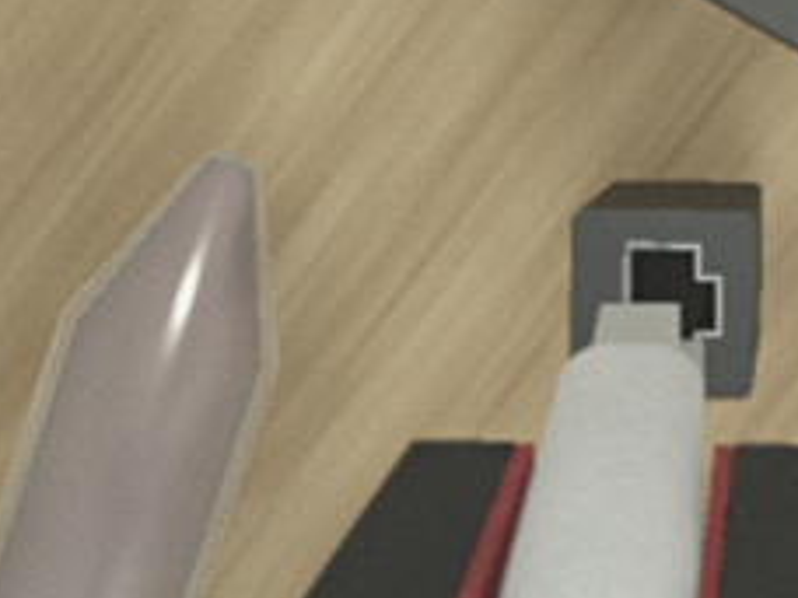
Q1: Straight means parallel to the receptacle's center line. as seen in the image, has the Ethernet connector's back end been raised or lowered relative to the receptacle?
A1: it's been lowered.
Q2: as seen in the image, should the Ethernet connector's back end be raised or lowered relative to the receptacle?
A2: it should be raised.
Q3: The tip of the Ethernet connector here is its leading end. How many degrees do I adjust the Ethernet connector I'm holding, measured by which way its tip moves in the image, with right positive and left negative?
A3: 3°
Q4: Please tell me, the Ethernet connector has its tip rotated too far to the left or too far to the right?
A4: Too far to the left.
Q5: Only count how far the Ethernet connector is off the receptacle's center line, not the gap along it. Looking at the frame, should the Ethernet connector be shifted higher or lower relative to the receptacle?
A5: Higher
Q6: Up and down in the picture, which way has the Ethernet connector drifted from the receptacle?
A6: Down
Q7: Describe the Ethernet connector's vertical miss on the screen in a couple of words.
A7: Too far down
